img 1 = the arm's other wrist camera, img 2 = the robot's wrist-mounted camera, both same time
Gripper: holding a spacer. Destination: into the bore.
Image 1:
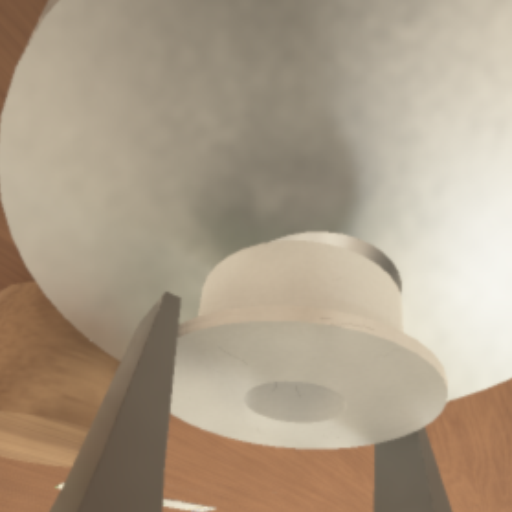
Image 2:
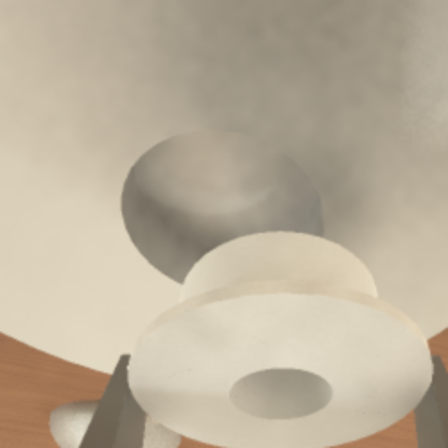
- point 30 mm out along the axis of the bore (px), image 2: [215, 379]
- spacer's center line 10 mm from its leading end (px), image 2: [280, 358]
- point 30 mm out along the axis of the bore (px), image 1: [316, 429]
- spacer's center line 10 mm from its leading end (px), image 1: [298, 364]
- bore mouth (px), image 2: [225, 230]
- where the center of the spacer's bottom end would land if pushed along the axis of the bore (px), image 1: [303, 258]
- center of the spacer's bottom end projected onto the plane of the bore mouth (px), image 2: [278, 258]
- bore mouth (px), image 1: [317, 297]
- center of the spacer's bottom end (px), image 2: [279, 312]
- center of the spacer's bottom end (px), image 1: [302, 313]
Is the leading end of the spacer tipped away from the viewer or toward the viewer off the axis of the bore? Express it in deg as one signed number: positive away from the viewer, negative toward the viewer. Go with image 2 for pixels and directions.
+3
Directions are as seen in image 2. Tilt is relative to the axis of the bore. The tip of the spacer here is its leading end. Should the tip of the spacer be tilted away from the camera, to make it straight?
No
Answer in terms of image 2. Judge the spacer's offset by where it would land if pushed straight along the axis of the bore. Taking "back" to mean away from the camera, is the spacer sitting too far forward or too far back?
too far back
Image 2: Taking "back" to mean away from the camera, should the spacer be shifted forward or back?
forward
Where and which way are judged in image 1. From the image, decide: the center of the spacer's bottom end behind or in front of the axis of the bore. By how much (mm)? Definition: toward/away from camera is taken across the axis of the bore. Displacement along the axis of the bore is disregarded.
11 mm in front
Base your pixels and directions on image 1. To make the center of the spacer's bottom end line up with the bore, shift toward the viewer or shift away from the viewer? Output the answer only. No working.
away
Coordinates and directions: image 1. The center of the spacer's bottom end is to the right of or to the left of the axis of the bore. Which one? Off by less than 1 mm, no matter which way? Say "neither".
left
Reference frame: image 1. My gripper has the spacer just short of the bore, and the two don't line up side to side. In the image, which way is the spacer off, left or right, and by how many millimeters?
Left, 3 mm
